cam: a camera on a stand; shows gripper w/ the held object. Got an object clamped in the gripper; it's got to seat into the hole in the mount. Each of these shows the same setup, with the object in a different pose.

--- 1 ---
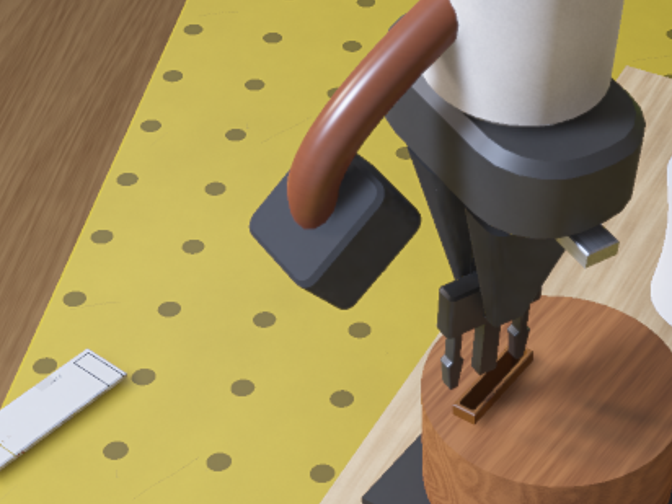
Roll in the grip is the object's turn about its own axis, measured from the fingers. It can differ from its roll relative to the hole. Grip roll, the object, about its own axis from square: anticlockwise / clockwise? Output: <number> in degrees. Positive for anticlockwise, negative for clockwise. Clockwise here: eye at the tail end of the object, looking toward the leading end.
0
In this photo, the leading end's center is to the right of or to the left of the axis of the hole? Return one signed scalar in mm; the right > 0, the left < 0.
-3.8
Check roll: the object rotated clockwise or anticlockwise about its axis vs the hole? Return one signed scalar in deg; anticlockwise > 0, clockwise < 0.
-22
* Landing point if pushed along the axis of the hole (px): (482, 390)
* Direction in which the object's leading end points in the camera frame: [-0.11, 0.58, 0.81]

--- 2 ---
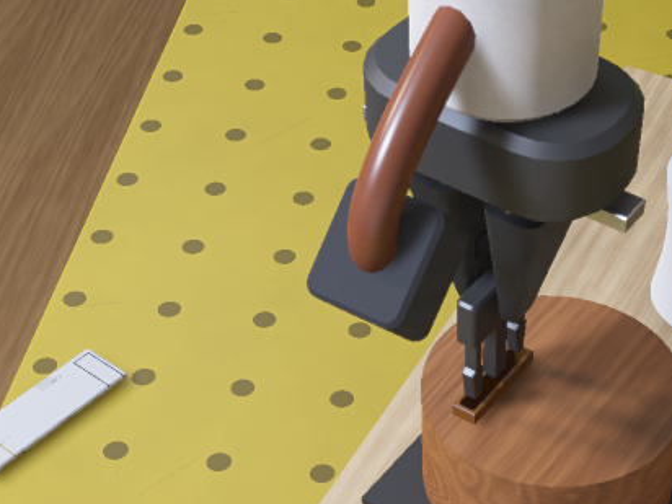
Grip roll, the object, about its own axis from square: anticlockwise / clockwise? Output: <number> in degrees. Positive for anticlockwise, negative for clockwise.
0
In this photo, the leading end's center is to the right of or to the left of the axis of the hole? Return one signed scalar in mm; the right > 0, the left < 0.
0.0
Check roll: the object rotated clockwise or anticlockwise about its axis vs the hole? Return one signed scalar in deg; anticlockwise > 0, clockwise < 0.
0
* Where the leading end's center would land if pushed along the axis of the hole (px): (493, 376)
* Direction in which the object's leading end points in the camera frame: [-0.05, 0.61, 0.79]

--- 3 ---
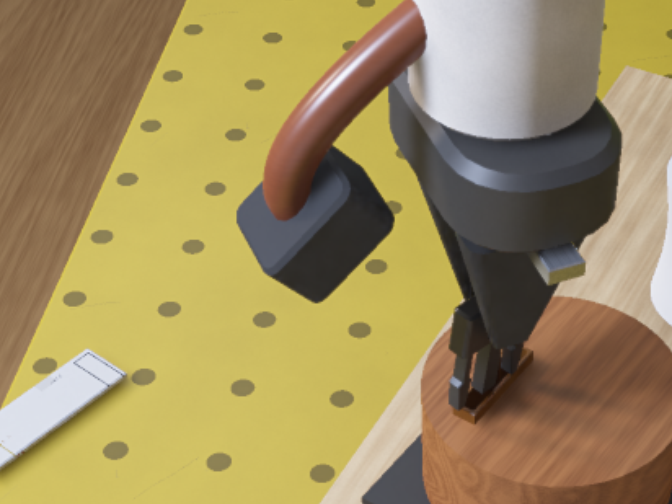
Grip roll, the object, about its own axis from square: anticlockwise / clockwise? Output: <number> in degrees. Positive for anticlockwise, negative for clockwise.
25
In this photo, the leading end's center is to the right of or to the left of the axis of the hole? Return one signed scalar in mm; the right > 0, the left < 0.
-3.8
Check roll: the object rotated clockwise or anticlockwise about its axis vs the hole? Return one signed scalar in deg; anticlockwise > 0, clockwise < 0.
-9
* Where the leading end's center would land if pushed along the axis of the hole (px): (482, 389)
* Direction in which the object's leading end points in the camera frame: [-0.16, 0.62, 0.76]

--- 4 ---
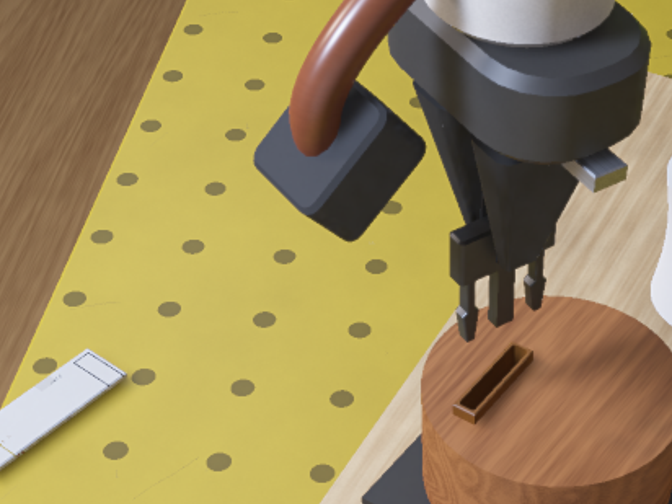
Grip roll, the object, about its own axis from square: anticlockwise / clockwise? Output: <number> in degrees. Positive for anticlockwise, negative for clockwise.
0
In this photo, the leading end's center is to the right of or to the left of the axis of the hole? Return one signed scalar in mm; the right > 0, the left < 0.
1.7
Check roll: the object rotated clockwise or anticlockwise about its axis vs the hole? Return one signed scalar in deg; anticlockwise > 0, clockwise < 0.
-22
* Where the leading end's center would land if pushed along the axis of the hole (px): (498, 374)
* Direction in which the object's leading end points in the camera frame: [-0.05, 0.61, 0.79]

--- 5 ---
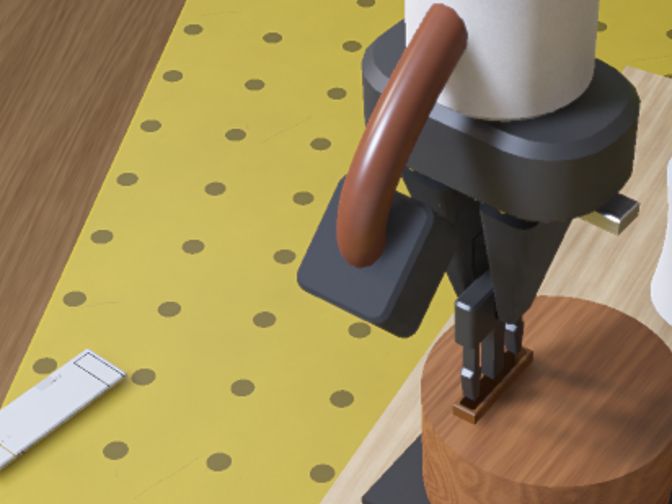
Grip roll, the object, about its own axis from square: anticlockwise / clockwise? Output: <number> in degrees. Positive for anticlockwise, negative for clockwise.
2
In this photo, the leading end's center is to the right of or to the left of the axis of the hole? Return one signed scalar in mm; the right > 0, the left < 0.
-0.6
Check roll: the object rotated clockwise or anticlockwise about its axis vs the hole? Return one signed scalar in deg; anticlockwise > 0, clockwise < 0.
0
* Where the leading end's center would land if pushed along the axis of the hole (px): (492, 376)
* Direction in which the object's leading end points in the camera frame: [-0.05, 0.62, 0.78]

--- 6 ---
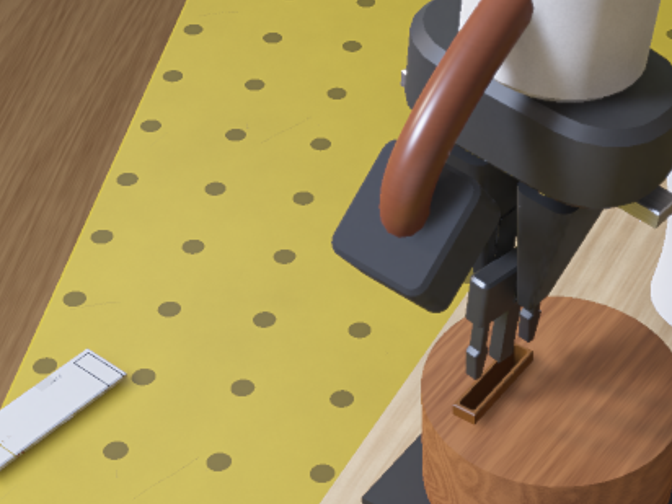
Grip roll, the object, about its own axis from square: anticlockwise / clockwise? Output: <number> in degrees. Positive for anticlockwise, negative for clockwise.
-5
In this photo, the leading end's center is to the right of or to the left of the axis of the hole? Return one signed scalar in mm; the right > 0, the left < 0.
1.9
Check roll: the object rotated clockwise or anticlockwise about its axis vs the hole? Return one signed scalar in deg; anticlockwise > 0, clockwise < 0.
-9
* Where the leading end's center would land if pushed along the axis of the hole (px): (499, 379)
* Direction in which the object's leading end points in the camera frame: [-0.15, 0.61, 0.78]

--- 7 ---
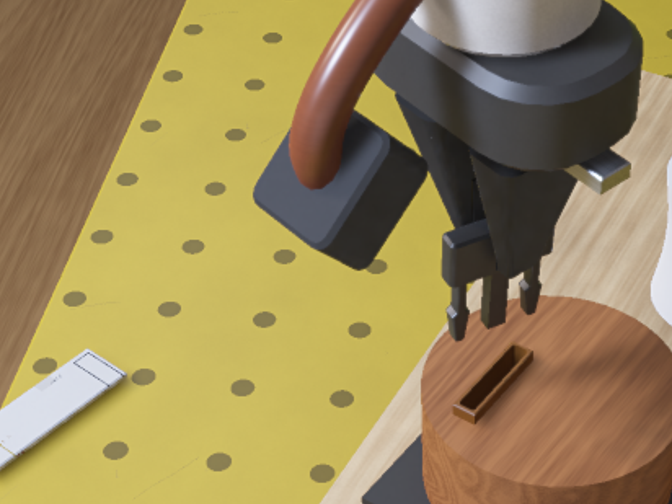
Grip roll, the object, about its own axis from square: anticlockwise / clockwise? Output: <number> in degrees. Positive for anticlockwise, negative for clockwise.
-12
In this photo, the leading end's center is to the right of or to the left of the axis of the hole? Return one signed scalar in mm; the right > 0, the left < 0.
-1.0
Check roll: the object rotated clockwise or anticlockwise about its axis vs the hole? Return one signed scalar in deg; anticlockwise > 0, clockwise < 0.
-27
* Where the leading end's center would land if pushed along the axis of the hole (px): (490, 380)
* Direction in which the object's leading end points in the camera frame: [-0.09, 0.57, 0.81]
